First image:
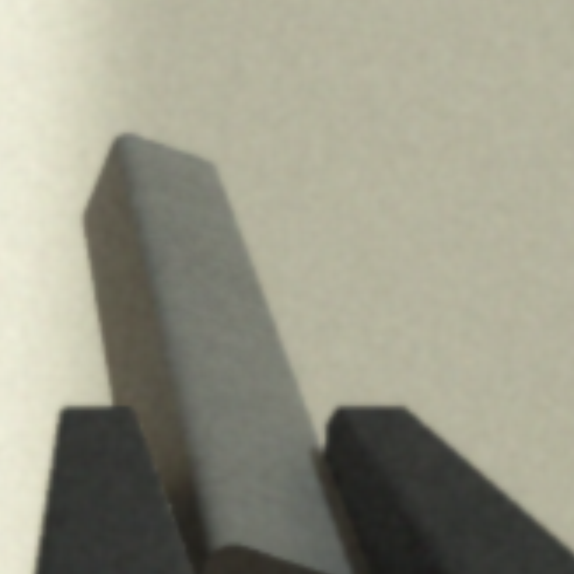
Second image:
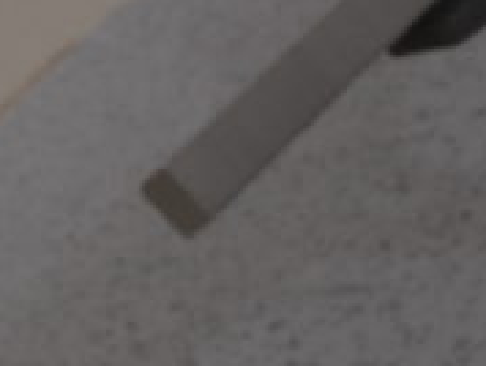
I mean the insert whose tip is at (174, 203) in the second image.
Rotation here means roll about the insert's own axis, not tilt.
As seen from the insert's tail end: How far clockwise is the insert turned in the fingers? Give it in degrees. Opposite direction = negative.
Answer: 20
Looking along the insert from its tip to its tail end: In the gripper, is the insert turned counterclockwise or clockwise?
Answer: Counterclockwise
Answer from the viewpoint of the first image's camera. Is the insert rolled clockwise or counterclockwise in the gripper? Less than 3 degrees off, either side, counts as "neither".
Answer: Clockwise
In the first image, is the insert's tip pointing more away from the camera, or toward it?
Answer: Away
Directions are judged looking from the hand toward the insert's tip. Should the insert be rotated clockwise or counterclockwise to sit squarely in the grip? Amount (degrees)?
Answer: 20 degrees counterclockwise
